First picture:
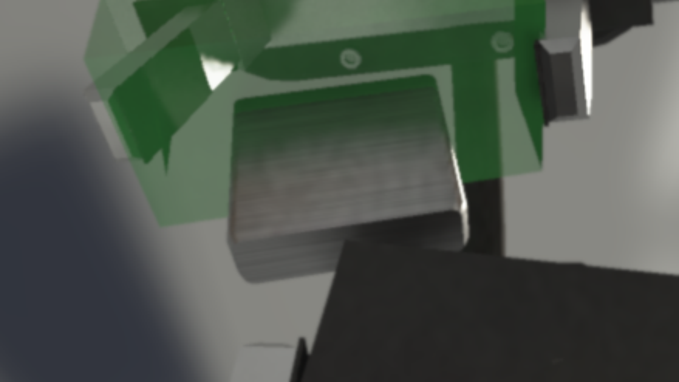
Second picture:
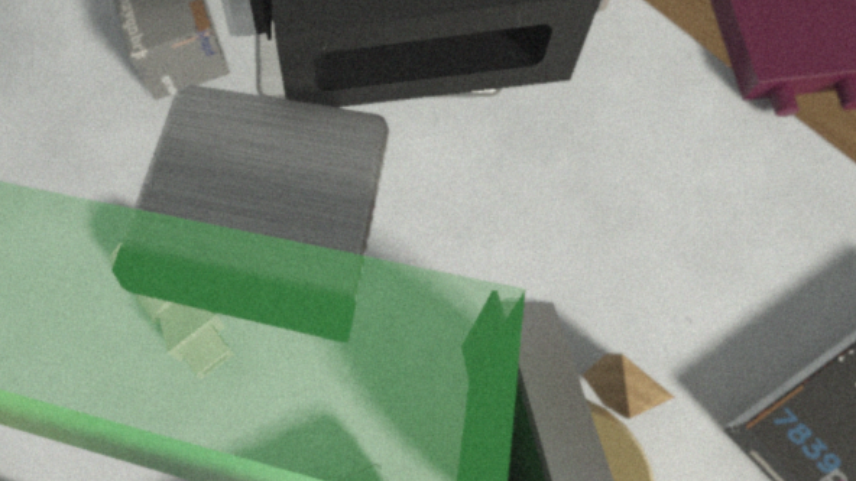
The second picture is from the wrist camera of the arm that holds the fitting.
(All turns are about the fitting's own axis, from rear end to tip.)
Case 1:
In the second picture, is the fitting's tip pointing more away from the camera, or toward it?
away

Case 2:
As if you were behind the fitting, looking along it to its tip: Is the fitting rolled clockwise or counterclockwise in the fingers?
counterclockwise

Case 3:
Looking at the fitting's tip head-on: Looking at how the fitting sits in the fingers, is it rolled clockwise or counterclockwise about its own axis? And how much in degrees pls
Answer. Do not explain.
clockwise, 9°
